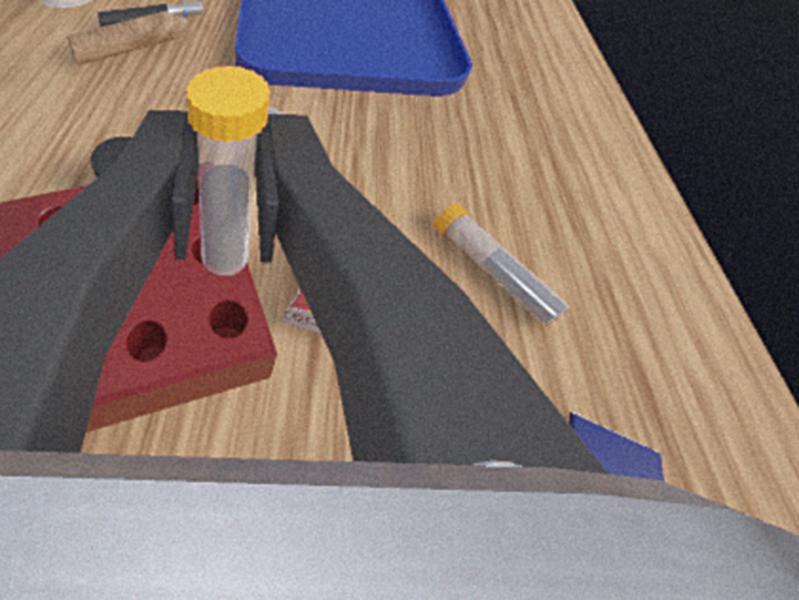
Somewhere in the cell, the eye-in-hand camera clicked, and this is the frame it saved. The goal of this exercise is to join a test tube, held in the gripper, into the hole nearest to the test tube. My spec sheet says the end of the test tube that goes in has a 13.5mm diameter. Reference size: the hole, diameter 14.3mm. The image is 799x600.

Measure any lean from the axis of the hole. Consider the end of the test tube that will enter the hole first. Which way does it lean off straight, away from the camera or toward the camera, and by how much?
Toward the camera, 3.4°

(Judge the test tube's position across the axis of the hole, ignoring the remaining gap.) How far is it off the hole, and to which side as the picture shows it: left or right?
1.9 mm to the left

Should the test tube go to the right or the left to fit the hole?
It should go to the right.

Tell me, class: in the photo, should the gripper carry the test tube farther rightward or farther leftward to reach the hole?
It should carry it farther rightward.
